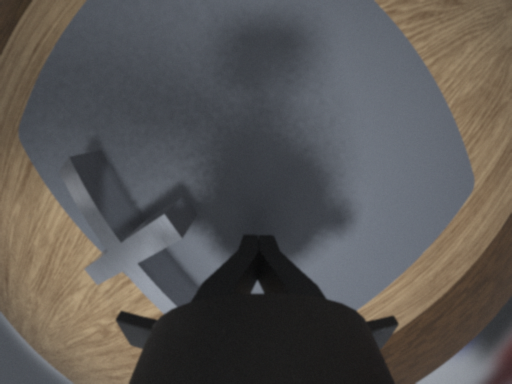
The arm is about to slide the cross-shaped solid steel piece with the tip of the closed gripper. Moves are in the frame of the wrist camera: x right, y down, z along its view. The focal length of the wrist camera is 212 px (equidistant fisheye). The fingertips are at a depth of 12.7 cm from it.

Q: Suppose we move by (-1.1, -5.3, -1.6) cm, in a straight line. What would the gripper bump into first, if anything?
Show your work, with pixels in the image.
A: Path of the gripper's tip: (257, 250) to (238, 159)
Height above the table: 1.3 cm to 1.3 cm
Nothing is in the way.
Answer: Nothing

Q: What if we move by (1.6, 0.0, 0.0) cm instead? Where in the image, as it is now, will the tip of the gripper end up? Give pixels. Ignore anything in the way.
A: (284, 250)

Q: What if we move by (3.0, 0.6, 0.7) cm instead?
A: (303, 255)

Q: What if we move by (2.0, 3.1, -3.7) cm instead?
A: (298, 324)
